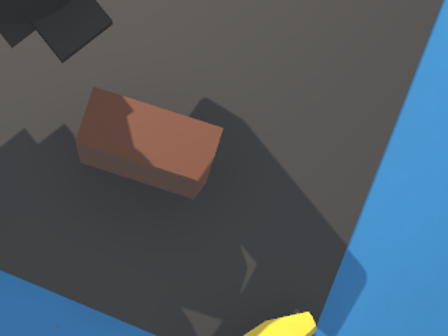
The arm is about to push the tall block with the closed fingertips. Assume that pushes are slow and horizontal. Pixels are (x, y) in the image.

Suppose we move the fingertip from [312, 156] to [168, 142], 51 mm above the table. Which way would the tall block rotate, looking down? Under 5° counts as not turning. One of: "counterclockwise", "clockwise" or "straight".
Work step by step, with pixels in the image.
In the image, it goes mostly left.
The center of mass is at [146, 146]. Projected to the push's height, it's at [148, 140].
The push's line passes through the center of mass.
Pushing left, through the center of mass, slides it with almost no turn.
Answer: straight
